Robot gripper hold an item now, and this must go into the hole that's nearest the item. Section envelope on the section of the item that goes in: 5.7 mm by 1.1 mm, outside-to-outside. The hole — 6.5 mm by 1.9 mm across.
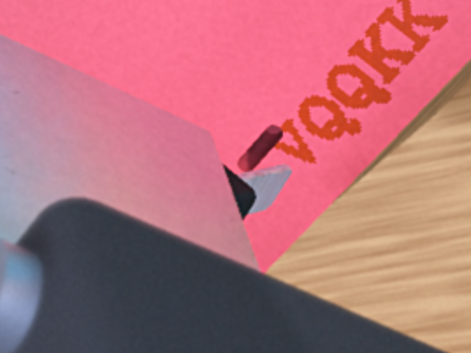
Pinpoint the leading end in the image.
[278, 186]

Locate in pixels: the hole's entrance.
[259, 148]

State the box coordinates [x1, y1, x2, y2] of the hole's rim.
[237, 125, 283, 172]

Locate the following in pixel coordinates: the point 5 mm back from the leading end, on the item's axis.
[252, 192]

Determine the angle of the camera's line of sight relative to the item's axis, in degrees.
30°

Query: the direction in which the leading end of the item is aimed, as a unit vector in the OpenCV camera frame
[0.68, -0.08, 0.73]

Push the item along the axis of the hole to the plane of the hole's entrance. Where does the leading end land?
[289, 167]

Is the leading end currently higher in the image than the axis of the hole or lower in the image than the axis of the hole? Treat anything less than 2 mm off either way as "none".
none

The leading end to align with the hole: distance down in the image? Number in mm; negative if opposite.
-1.6

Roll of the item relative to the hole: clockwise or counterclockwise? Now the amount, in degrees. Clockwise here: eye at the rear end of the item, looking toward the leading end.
counterclockwise, 9°

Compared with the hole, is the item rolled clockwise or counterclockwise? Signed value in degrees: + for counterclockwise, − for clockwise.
+9

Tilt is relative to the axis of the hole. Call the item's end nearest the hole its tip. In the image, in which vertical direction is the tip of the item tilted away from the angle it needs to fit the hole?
Down

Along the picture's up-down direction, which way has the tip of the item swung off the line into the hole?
Downward

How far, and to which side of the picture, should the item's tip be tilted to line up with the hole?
18° to the left

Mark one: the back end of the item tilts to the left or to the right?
left
